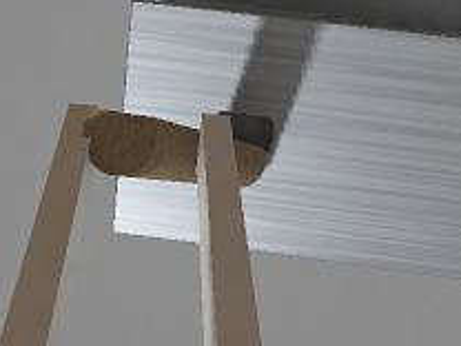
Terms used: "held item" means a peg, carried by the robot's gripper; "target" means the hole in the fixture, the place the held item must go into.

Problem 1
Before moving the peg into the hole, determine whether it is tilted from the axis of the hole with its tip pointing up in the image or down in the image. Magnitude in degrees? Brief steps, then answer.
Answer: Tip at (239, 160)
50 mm back along its center line: (167, 145)
If it were straight, that would be at (218, 225)
The difference has a component of 74.1 px up in the image
At about 5.1 px/mm, that's 74.1 / 5.1 = 14.5 mm
Its tail end leans asin(14.5 / 50) = 17° that way, so its tip points down in the image
Answer: Down, 17 degrees
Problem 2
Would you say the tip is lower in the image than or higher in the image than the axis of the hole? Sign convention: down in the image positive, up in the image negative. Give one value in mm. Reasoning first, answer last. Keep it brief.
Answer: Tip at (239, 160), hole at (243, 133)
Gap along the axis ≈ 2.4 mm
Pushed straight in, it lands at (239, 157)
Its miss has a component of 24.4 px down in the image
Scale that way ≈ 3.97 px/mm
Offset = 24.4 / 3.97 = 6.1 mm
Answer: 6.1
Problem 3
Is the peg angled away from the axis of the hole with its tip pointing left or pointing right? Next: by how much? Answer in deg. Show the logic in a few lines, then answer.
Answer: Tip at (239, 160)
50 mm back along its center line: (167, 145)
If it were straight, that would be at (218, 225)
The difference has a component of 53.0 px left
At about 5.25 px/mm, that's 53.0 / 5.25 = 10.1 mm
Its tail end leans asin(10.1 / 50) = 12° that way, so its tip points right
Answer: Right, 12 degrees
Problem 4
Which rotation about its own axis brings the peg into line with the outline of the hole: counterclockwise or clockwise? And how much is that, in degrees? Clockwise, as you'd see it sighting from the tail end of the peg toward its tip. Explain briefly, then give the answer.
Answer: Across its tip, its midline runs from (235, 181) to (242, 138)
Matched to the hole, that would run from (235, 181) to (242, 138)
So it's rolled about 0°
Answer: 0 degrees
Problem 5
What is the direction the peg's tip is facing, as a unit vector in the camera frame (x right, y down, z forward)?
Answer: [0.30, 0.09, 0.95]
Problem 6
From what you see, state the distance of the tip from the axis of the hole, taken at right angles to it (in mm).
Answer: 6.2 mm
